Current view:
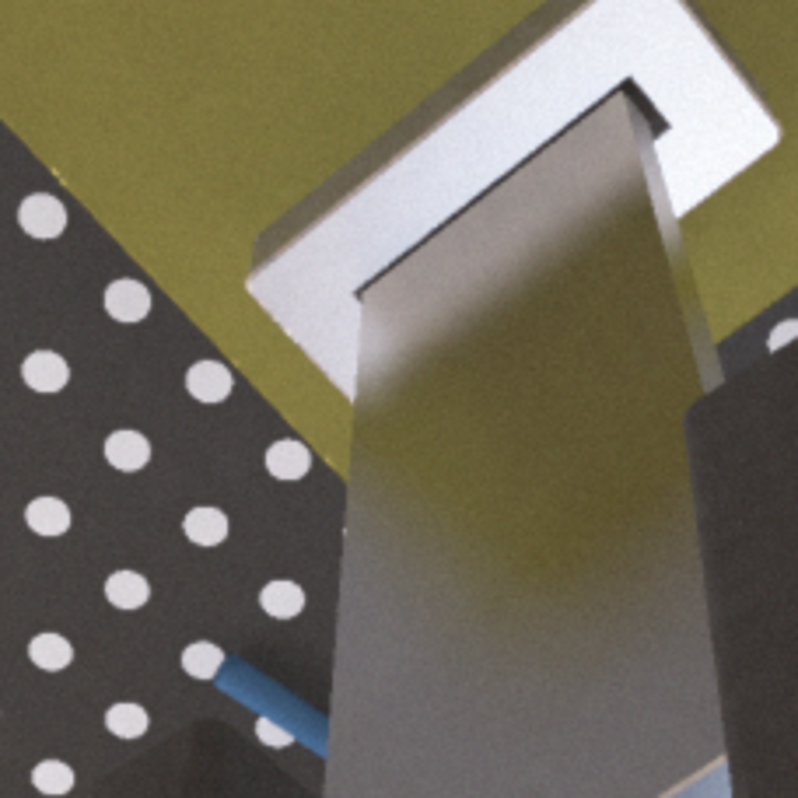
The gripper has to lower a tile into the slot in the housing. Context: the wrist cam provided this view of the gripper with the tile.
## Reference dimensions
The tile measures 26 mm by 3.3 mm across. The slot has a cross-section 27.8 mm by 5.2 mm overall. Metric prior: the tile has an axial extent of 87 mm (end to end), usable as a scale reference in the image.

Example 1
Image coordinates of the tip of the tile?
[502, 208]

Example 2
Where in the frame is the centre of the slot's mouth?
[509, 212]

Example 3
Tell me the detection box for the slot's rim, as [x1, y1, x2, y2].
[354, 76, 670, 339]

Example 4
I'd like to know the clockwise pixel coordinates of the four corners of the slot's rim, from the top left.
[354, 293], [630, 76], [670, 127], [395, 339]

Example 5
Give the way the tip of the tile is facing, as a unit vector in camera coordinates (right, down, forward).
[0.02, -0.47, 0.88]

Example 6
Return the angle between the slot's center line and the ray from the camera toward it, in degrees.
19.7°

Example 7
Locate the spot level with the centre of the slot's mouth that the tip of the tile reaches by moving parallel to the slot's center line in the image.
[501, 203]

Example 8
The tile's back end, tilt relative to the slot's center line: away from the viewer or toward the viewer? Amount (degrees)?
0.0°

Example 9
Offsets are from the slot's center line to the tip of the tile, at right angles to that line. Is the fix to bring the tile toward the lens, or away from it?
Away from the lens, 0.7 mm.

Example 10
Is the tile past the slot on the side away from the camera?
No
